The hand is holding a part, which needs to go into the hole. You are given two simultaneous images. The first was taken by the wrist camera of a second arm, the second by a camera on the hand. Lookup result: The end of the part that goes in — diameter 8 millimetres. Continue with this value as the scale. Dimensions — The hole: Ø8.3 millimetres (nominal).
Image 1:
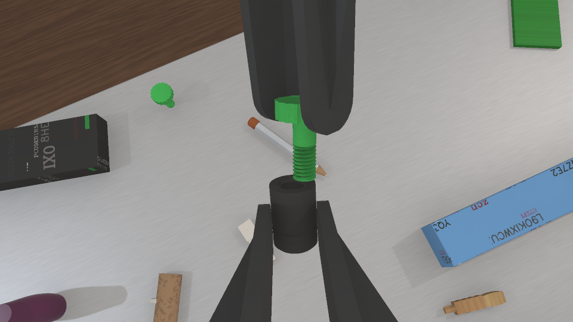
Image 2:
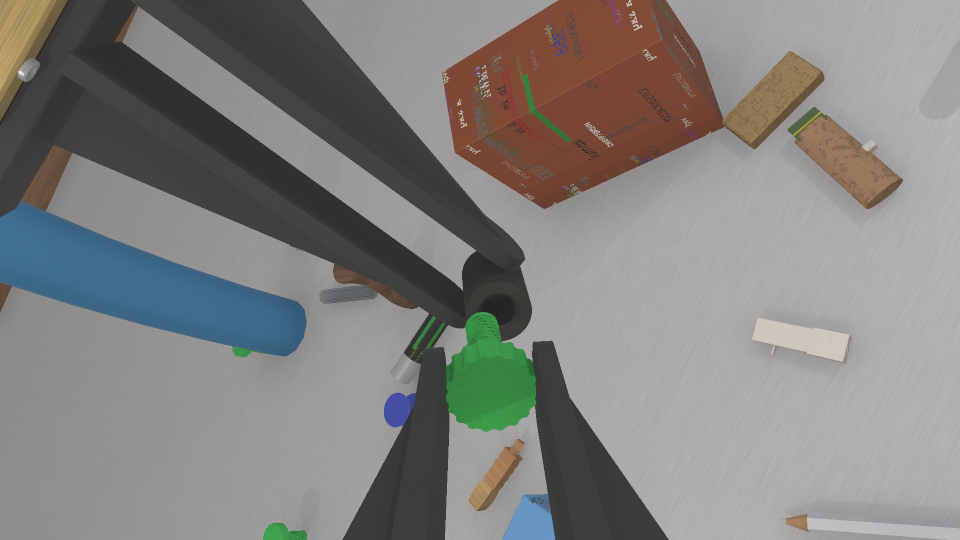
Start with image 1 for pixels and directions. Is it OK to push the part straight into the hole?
Not yet. Swing the part's back end 2.5 degrees left and 3.3 degrees toward the camera, pivoting on its tip. Shift the part 4.3 mm left and 1.9 mm away from the camera. Then slide it straight in.
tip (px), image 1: (304, 177)
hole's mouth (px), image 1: (292, 183)
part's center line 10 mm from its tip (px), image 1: (304, 149)
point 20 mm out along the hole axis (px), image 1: (289, 128)
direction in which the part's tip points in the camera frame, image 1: [0.01, 0.95, 0.30]
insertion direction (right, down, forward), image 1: [0.06, 0.93, 0.36]
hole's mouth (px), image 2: (498, 312)
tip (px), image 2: (481, 325)
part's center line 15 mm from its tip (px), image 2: (487, 361)
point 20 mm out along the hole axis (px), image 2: (506, 354)
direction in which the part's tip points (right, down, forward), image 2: [-0.08, -0.46, 0.88]
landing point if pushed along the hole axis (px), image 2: (481, 320)
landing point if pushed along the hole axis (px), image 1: (304, 185)
